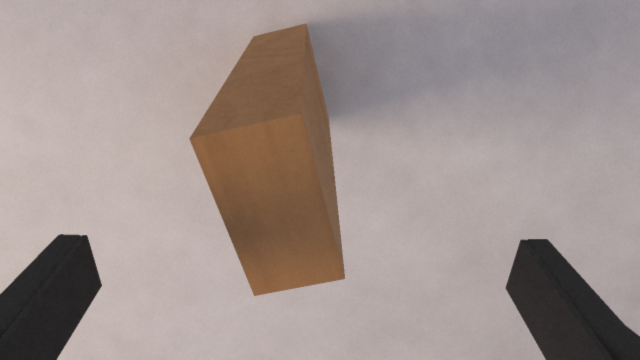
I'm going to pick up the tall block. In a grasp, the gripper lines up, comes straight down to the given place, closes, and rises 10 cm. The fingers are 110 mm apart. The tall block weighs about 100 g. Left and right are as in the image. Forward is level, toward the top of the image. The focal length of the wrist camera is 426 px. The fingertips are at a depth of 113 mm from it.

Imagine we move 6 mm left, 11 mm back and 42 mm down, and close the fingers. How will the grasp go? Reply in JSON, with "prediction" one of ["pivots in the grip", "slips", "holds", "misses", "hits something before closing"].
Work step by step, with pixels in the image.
Open fingertips: (139, 209) and (443, 213)
Their height above the table: 89 mm
Way in: clear.
The fingers overlap it by 38 mm from their tips.
Width at the pads: 28 mm
Once gripped, the pads press on it about 5° from head-on.
Weight: about 100 g
Center of mass: (287, 124), 23 mm horizontally from the middle of where it's gripped
The pads can hold that.
Answer: {"prediction": "holds"}
